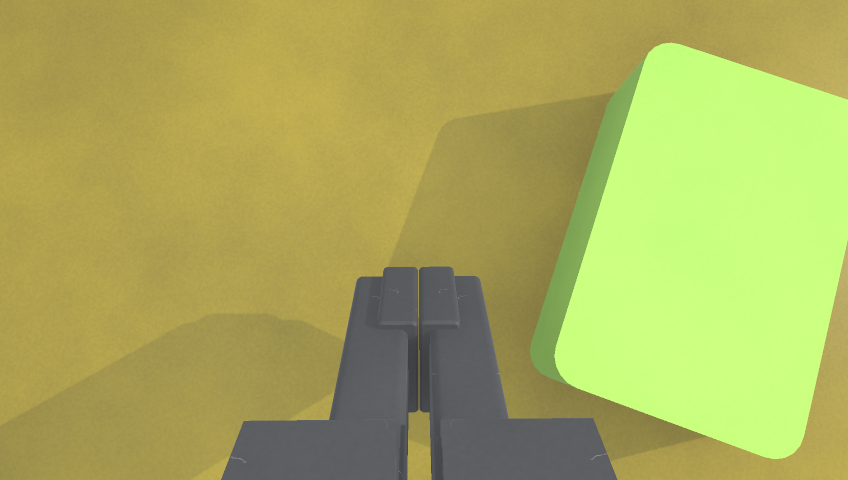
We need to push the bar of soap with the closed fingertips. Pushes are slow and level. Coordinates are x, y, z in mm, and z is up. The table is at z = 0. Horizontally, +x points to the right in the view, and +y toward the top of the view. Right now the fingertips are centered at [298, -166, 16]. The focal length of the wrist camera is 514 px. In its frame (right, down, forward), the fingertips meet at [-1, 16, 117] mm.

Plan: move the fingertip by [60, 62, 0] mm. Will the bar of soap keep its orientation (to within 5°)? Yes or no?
No

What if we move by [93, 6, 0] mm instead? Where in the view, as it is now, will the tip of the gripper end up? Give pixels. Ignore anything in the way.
[823, 281]

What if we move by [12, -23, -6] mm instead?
[470, 409]
